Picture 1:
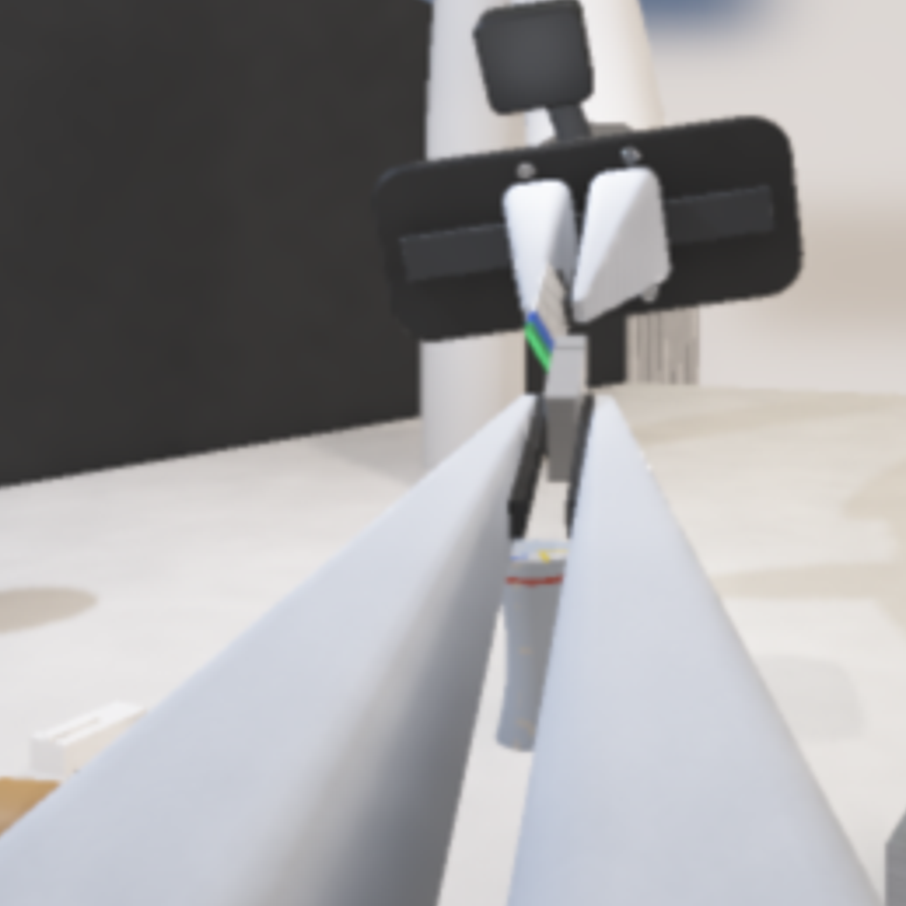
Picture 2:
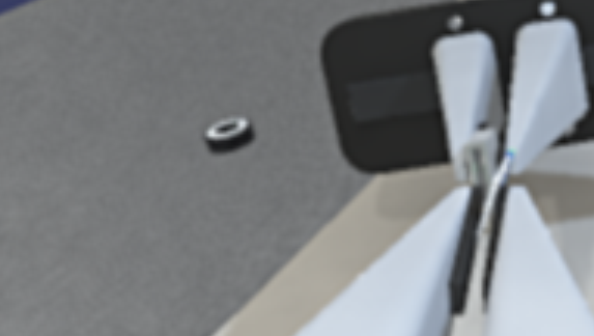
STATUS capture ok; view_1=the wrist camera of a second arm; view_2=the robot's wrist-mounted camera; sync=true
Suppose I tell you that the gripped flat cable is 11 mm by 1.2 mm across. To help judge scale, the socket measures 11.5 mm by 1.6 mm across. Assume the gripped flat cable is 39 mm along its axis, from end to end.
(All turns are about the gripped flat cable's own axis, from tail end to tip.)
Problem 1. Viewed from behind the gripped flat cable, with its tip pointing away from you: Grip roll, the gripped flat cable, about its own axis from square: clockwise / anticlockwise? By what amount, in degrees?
clockwise, 19°
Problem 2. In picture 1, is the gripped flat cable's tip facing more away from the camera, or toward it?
toward
